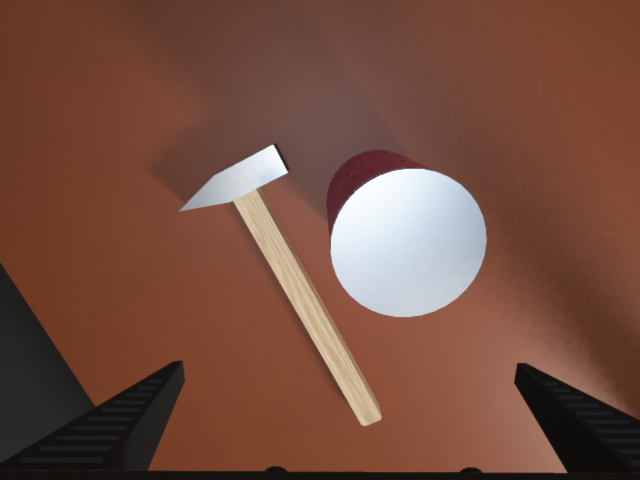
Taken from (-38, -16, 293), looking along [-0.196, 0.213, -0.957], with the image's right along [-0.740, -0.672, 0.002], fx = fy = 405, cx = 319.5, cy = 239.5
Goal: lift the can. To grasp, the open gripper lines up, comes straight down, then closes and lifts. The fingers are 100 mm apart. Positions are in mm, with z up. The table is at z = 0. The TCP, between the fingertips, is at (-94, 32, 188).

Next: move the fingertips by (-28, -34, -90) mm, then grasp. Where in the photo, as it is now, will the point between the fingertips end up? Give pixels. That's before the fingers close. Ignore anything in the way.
(422, 255)

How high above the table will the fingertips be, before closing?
98 mm

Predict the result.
It's held firmly, and lifts cleanly.
